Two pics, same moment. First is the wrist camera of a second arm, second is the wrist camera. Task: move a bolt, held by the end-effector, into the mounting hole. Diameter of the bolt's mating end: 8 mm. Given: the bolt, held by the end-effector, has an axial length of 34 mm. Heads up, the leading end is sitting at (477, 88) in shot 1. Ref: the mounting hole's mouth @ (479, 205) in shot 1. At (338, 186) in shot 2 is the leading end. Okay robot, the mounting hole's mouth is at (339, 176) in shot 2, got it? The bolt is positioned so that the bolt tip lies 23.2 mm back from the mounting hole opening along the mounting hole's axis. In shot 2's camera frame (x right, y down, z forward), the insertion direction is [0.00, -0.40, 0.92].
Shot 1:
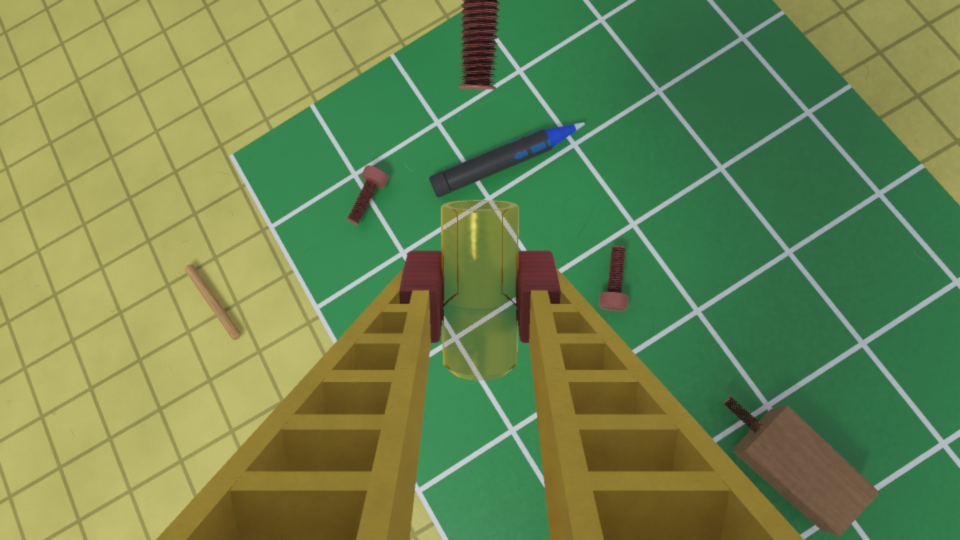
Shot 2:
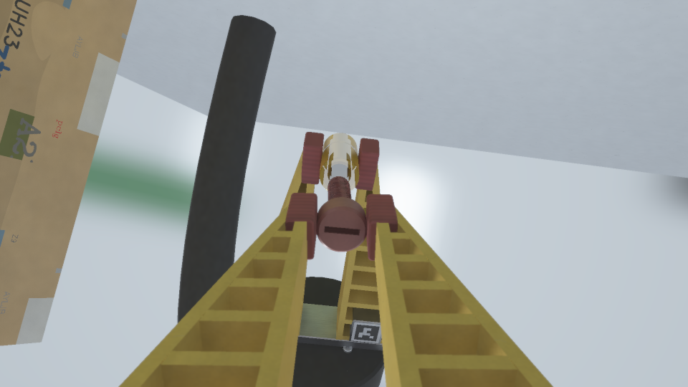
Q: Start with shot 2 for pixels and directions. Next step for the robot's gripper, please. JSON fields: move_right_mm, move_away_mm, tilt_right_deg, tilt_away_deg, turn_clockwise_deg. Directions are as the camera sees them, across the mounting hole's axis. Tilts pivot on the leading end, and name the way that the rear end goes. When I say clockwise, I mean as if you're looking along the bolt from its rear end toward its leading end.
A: {"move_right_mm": 0.1, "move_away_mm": 5.5, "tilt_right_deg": -2, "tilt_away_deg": 0, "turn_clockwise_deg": 0}
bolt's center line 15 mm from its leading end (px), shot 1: (480, 11)
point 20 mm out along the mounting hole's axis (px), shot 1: (479, 104)
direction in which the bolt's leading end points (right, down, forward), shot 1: [-0.04, 0.97, 0.22]
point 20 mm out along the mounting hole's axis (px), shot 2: (338, 196)
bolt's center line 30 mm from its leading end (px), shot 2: (341, 224)
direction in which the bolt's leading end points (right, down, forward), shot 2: [-0.04, -0.40, 0.92]
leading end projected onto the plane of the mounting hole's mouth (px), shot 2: (339, 163)
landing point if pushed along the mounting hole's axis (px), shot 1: (477, 201)
